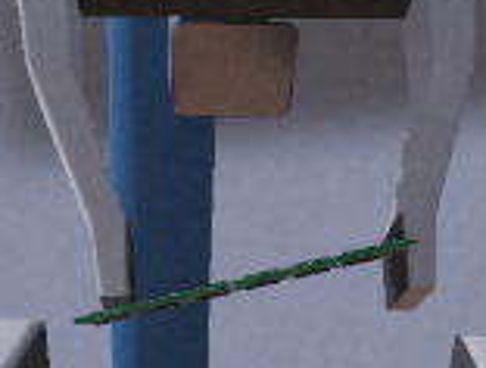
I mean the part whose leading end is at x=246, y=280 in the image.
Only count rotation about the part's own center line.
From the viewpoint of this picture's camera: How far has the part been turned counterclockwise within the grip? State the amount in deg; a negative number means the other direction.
11

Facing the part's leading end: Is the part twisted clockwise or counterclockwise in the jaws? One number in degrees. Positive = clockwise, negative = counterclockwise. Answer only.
-11

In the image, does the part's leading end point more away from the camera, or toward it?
Toward
